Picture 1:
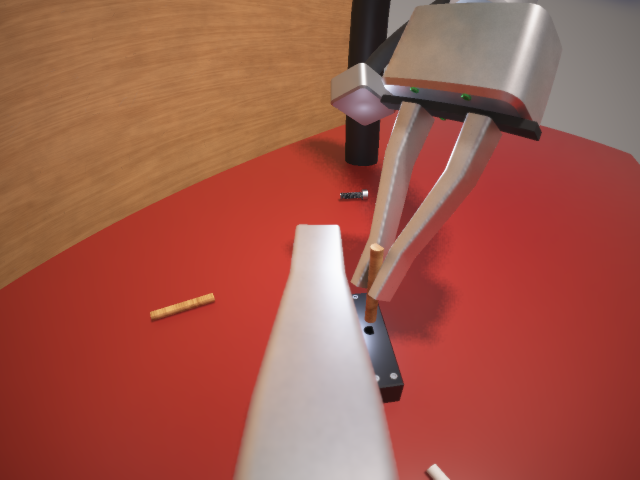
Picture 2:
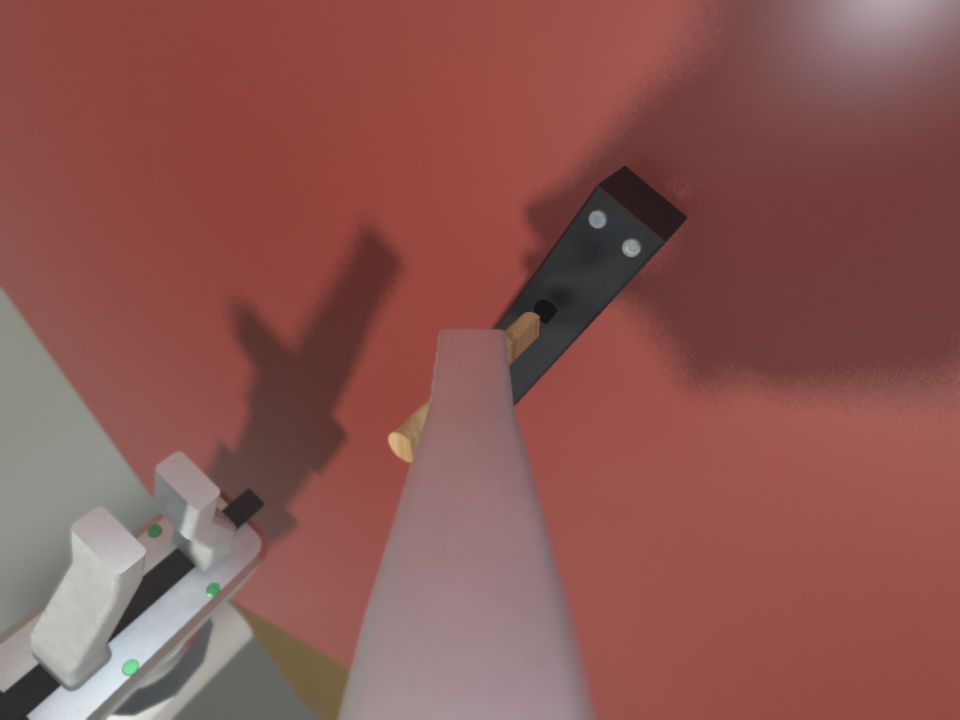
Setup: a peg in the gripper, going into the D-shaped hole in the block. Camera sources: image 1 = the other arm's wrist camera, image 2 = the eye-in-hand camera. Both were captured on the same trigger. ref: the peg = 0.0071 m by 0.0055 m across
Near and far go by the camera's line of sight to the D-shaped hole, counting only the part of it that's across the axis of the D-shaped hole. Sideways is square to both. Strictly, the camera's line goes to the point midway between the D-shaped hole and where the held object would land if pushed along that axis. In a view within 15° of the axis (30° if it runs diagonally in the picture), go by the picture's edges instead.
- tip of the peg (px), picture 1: (370, 319)
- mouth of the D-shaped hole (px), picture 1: (369, 330)
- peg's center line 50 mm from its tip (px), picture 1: (377, 250)
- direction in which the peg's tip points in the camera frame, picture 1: [0.01, 0.83, 0.55]
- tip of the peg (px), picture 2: (532, 324)
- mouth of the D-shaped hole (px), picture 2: (545, 312)
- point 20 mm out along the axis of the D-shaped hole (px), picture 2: (507, 348)
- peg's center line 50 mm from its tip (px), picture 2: (409, 441)
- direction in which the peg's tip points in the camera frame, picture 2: [0.54, -0.50, 0.68]
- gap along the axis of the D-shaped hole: 9 mm
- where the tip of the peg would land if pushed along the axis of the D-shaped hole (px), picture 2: (547, 309)
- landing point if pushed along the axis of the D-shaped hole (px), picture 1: (369, 328)
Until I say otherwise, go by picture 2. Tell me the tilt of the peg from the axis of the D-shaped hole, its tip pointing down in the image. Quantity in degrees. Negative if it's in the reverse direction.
0.0
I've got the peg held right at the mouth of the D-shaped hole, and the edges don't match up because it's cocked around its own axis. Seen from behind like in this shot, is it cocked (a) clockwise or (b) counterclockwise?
b
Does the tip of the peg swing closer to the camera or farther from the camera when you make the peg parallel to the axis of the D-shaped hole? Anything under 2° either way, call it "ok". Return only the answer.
ok
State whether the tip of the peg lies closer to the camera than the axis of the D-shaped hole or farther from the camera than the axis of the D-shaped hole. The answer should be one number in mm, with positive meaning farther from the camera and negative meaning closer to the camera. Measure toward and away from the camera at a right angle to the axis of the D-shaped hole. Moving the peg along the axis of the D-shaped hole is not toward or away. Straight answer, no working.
-1
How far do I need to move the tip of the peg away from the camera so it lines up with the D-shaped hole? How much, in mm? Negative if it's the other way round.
+1
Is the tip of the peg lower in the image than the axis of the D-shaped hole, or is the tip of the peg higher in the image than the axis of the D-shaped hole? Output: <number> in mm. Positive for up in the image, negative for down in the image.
0
